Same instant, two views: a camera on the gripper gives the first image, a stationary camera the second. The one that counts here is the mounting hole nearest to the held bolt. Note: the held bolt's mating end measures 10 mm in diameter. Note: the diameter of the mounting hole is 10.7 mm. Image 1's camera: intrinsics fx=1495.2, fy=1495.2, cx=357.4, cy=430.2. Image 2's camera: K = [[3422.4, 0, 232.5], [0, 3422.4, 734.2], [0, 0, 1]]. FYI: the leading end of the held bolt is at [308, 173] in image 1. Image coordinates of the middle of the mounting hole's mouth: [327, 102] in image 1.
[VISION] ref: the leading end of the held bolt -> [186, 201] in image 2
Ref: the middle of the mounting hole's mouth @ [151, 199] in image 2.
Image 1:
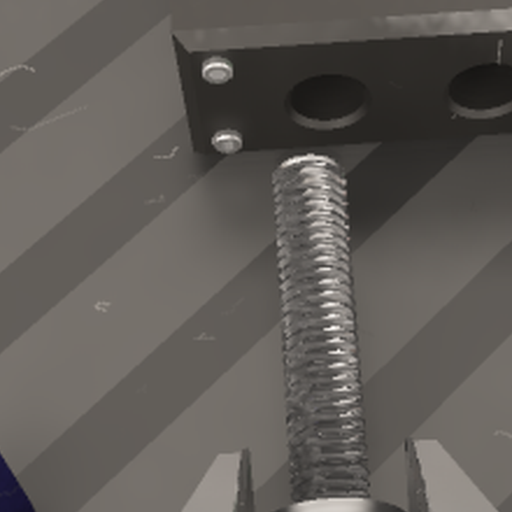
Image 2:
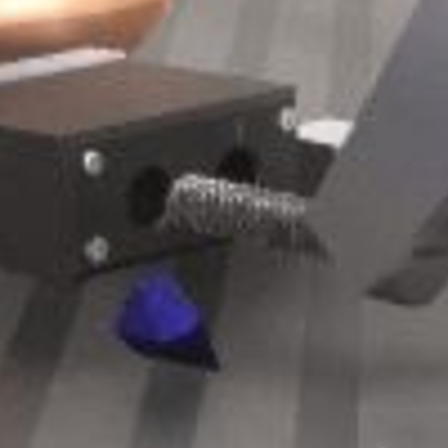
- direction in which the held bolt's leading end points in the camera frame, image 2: [-0.70, -0.25, 0.67]
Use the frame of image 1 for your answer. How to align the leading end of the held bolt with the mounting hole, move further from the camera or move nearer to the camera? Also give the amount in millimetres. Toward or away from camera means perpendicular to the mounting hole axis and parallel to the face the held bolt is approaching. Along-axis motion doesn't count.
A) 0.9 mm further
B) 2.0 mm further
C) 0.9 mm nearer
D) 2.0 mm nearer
B
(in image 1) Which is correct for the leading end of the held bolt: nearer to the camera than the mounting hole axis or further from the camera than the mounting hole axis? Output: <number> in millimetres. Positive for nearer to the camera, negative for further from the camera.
2.0
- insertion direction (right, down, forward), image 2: [-0.70, -0.24, 0.68]
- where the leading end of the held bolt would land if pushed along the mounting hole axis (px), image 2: [137, 192]
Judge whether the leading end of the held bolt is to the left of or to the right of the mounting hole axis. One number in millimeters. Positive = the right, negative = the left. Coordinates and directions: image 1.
-3.4
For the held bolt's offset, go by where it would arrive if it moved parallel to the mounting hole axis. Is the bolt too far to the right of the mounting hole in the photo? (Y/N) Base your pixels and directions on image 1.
N
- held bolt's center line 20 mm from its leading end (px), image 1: [317, 302]
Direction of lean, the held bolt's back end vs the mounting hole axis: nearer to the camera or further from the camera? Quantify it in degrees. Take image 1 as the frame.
1° further
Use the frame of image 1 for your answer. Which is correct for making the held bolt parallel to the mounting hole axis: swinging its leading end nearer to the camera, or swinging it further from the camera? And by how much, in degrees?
1° further
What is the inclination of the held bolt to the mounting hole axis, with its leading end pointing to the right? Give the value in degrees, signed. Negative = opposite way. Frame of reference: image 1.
0
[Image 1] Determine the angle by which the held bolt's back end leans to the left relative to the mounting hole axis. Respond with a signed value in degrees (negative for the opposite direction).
0
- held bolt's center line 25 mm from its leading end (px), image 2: [283, 222]
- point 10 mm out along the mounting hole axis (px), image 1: [332, 161]
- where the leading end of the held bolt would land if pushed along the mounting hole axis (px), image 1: [302, 95]
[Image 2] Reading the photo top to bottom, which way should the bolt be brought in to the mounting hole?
Toward the bottom
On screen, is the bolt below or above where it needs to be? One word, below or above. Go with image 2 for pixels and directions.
above
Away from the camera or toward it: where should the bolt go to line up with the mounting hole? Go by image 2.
Away from it
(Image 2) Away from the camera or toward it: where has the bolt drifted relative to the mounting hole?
Toward it
